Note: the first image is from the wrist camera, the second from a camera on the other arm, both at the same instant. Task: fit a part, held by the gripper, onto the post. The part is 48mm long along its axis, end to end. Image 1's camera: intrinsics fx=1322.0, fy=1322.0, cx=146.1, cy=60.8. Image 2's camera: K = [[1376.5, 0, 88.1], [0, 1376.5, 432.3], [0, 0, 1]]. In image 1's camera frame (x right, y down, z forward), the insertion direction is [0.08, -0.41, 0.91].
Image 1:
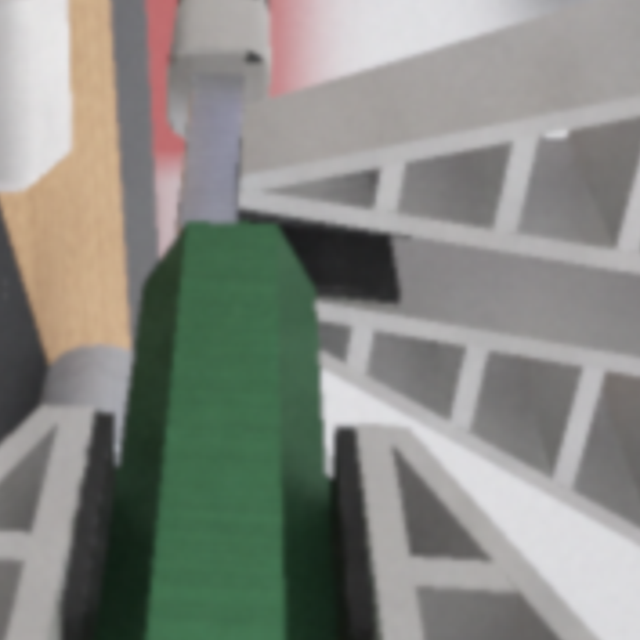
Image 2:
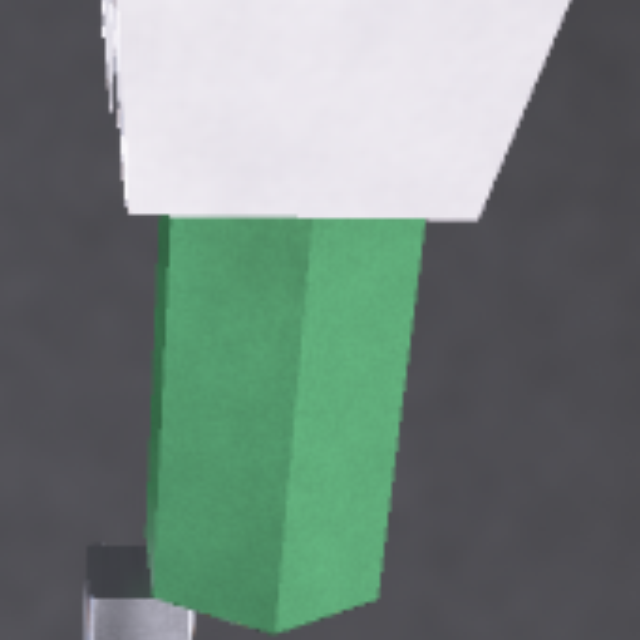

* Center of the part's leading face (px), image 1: (229, 284)
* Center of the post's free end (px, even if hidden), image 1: (201, 338)
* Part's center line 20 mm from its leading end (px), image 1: (222, 443)
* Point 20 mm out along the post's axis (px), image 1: (190, 499)
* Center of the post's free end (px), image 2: (139, 570)
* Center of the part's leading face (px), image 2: (256, 569)
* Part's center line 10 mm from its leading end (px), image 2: (269, 414)
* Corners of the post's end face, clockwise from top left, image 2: (86, 544), (187, 545), (196, 598), (88, 598)
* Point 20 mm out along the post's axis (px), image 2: (152, 253)
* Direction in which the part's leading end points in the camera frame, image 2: [-0.02, 0.91, 0.42]
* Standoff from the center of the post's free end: 1.5 mm
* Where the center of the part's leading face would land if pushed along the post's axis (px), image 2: (254, 591)
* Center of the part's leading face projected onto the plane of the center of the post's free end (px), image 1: (229, 275)
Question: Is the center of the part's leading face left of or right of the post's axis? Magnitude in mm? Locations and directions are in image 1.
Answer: 2.1 mm right
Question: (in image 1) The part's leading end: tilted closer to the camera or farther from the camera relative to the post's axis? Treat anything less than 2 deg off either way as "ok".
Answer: ok
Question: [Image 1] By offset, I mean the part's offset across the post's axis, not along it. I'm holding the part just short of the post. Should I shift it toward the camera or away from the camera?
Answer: I should shift it away from the camera.
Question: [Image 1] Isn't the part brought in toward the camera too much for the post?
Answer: Yes
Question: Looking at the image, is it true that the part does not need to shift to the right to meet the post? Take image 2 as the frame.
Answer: Yes
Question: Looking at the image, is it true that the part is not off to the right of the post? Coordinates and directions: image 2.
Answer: No
